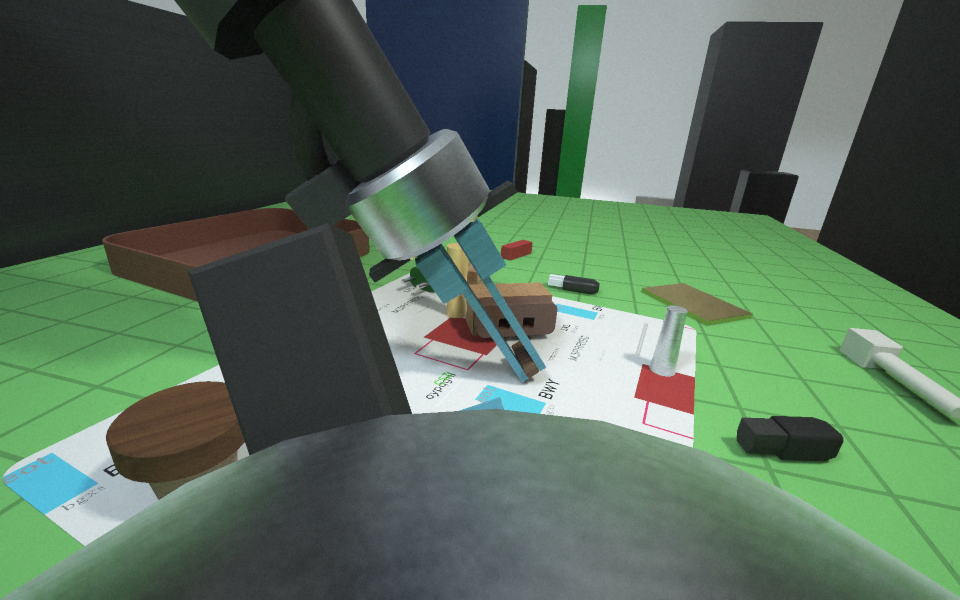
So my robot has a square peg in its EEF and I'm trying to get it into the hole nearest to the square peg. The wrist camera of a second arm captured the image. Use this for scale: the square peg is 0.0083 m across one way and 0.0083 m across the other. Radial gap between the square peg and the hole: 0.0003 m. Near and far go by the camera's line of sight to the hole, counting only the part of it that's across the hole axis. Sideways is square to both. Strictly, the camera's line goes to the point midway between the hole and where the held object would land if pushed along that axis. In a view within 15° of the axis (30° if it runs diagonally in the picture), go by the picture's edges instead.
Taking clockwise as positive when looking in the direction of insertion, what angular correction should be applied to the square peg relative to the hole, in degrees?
33°

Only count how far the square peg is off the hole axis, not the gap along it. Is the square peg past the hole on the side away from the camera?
Yes
